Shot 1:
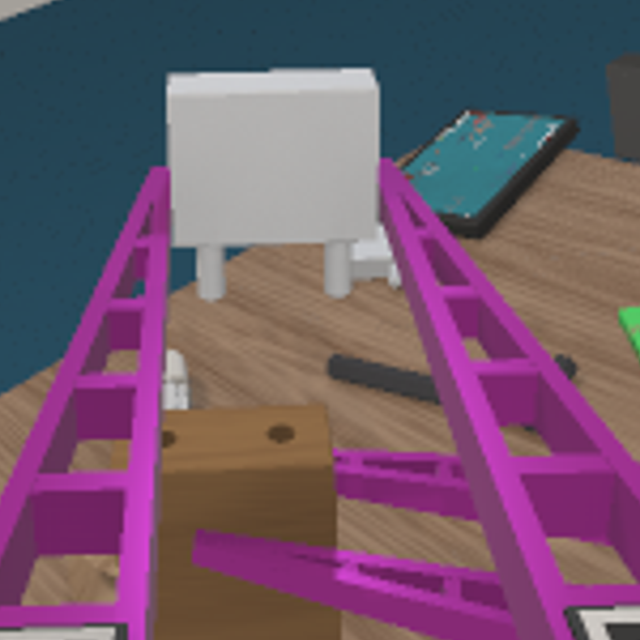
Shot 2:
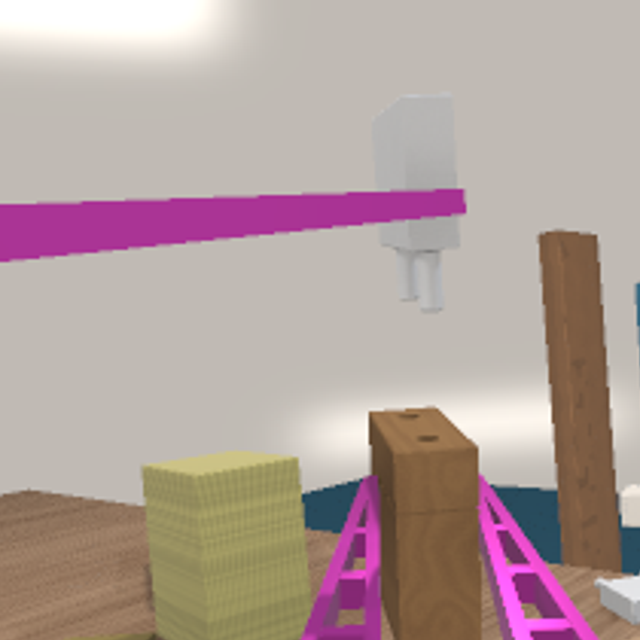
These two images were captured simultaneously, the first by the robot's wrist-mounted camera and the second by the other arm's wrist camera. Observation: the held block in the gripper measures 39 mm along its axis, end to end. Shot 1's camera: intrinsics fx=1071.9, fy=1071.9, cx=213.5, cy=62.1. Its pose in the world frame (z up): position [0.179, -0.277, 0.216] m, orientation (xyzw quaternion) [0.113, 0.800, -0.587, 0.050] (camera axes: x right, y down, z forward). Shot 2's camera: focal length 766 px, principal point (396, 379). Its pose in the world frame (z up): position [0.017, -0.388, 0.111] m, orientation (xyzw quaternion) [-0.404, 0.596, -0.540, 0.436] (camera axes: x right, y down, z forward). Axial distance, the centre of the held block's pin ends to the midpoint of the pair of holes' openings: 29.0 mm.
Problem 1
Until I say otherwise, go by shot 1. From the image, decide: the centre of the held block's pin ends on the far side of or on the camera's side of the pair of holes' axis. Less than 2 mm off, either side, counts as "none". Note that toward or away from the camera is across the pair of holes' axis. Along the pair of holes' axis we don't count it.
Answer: none

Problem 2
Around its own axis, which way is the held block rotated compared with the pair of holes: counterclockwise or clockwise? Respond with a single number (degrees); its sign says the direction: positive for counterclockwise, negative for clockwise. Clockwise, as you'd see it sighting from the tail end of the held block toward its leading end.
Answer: 0.9

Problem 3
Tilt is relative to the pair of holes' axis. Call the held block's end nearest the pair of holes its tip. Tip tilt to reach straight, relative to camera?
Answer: 2.2° toward the camera.

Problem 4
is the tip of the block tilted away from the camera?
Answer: yes

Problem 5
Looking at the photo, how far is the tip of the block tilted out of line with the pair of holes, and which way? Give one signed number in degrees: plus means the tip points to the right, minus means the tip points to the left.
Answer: -1.8°

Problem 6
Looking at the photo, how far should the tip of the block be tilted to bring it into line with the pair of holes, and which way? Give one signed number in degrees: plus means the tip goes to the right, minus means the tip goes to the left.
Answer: 1.8°
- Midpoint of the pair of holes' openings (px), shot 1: (221, 436)
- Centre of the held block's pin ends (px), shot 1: (274, 294)
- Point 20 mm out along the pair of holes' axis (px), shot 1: (214, 340)
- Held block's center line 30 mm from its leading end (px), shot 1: (272, 134)
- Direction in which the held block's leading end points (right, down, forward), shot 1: [0.03, 0.94, 0.33]
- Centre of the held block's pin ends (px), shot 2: (419, 305)
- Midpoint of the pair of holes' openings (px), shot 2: (417, 426)
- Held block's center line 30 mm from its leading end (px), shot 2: (410, 156)
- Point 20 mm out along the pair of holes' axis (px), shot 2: (414, 340)
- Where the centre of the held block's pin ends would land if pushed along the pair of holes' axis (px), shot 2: (424, 439)
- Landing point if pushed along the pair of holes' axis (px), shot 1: (282, 436)

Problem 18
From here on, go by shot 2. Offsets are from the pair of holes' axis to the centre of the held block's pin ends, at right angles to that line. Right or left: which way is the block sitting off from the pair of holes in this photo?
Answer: right
